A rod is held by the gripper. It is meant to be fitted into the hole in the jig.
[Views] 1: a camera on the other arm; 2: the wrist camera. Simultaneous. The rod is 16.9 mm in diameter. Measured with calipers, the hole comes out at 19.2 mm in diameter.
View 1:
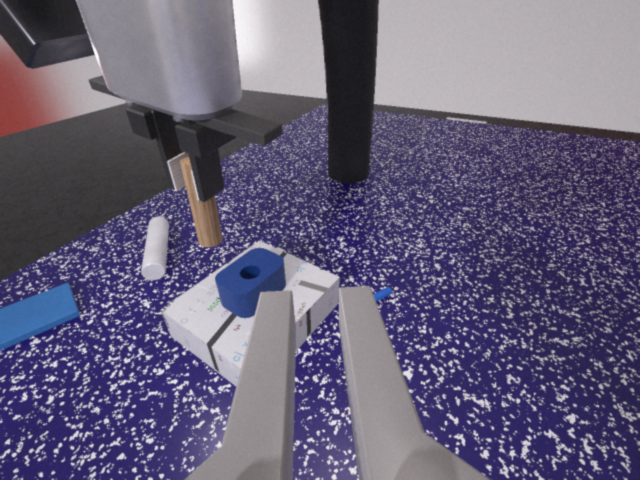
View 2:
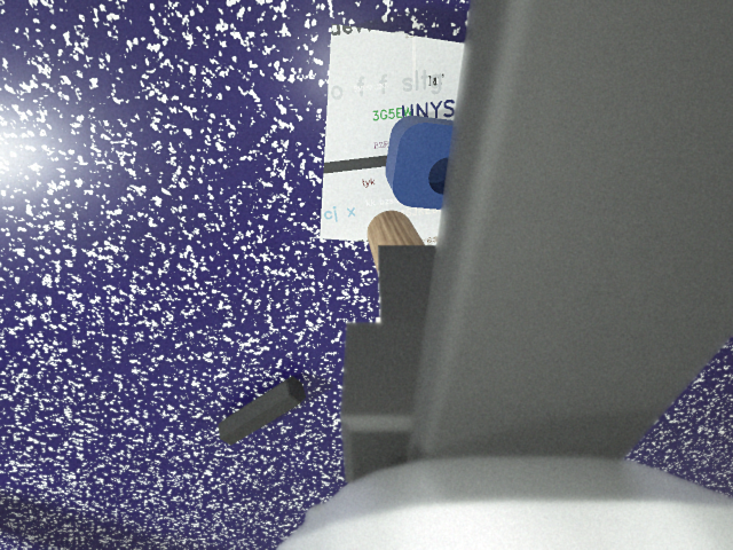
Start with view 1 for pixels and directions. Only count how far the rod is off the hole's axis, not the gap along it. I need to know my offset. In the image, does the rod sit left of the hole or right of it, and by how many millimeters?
Left of it, 25.4 mm
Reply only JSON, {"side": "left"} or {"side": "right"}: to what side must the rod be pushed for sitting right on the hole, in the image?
{"side": "right"}
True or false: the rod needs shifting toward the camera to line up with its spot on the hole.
False
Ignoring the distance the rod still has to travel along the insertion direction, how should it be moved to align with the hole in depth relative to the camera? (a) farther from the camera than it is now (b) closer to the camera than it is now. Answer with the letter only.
a
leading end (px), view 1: [210, 240]
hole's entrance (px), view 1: [250, 272]
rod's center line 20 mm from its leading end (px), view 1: [206, 216]
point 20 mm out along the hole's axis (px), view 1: [247, 255]
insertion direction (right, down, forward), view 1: [0.01, 0.81, 0.59]
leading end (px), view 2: [389, 232]
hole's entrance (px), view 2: [446, 176]
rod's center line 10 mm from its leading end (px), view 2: [395, 244]
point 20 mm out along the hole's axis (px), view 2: [458, 187]
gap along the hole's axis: 61.8 mm
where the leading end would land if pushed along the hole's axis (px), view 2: [373, 185]
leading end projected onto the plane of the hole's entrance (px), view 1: [225, 300]
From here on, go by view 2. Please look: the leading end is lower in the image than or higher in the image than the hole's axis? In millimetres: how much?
lower, 3.6 mm
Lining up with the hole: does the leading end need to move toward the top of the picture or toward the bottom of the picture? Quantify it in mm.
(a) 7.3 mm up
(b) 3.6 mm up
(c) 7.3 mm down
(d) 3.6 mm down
b
